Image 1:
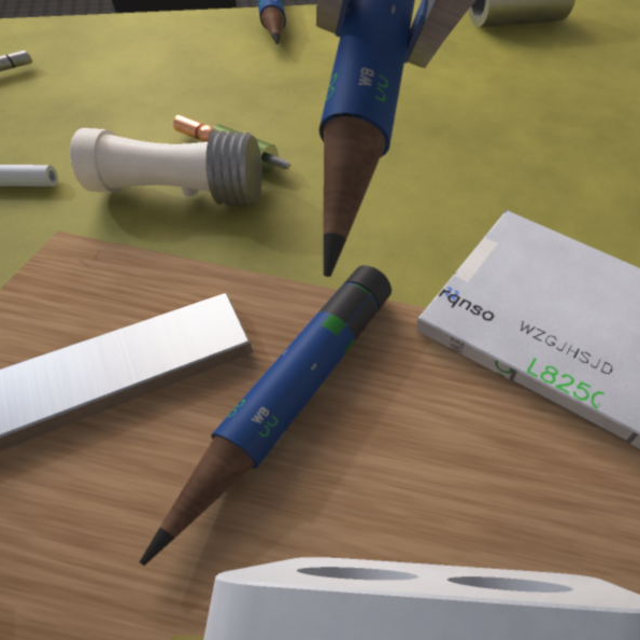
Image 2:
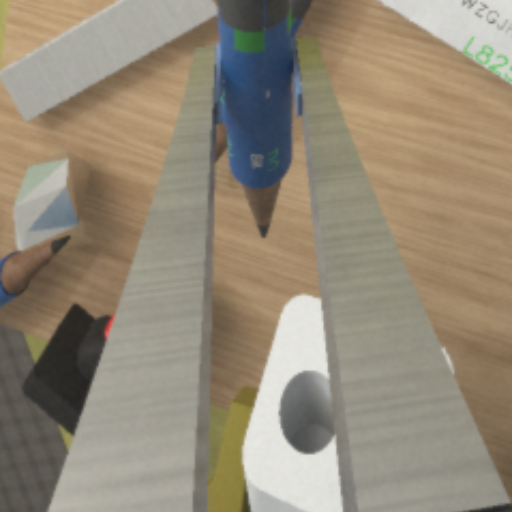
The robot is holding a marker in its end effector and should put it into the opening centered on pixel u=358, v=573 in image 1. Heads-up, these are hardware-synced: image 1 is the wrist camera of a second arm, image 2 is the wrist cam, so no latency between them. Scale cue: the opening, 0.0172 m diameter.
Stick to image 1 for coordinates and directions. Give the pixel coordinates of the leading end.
[327, 275]
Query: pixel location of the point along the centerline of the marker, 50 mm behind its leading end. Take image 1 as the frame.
[366, 79]
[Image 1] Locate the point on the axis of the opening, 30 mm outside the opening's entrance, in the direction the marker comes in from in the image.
[378, 368]
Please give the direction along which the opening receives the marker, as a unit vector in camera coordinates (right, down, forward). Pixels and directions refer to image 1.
[-0.06, 0.93, -0.36]
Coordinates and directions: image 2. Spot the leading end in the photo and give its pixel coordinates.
[263, 235]
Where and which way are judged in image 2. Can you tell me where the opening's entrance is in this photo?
[309, 410]
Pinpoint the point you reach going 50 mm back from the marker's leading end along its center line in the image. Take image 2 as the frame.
[258, 109]
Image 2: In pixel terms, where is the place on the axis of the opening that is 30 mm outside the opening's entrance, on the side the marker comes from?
[304, 348]
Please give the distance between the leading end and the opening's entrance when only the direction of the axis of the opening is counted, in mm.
52 mm
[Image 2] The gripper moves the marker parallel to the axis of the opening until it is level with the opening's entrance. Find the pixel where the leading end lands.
[275, 345]
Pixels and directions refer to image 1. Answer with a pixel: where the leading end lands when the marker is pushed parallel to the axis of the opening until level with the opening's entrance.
[285, 561]
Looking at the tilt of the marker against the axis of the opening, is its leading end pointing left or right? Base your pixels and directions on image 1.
Left
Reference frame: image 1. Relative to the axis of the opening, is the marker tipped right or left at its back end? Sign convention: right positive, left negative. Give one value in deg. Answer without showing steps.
2.9
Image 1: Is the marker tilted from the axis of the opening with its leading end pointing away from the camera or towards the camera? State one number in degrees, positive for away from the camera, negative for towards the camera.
2.6
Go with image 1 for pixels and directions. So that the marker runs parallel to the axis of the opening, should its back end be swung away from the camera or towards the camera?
Away
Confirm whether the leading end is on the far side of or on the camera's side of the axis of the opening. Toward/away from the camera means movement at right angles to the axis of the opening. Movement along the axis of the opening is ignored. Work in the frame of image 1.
Far side
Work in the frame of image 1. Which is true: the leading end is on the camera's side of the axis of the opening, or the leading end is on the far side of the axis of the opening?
Far side
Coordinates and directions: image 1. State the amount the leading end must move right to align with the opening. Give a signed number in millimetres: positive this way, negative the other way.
11
